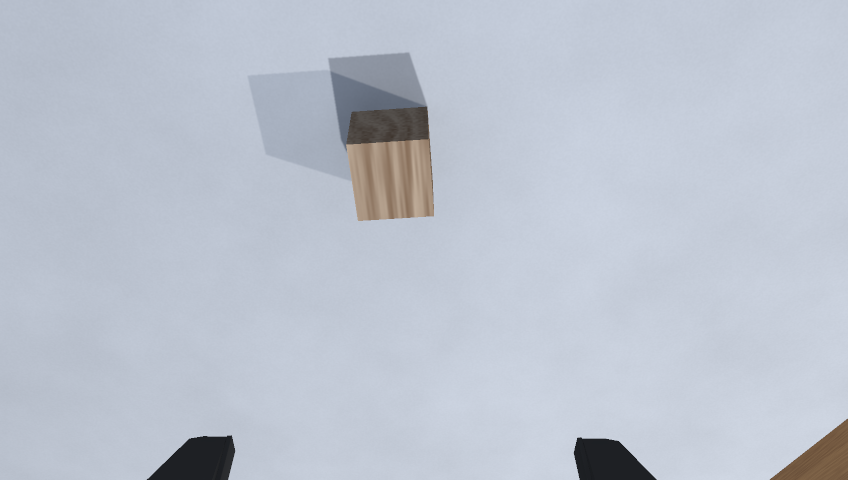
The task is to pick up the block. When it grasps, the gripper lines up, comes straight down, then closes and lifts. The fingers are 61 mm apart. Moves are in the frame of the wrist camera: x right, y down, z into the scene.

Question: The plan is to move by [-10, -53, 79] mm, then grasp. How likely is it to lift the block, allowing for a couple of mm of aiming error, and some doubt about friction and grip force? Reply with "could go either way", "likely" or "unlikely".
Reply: likely
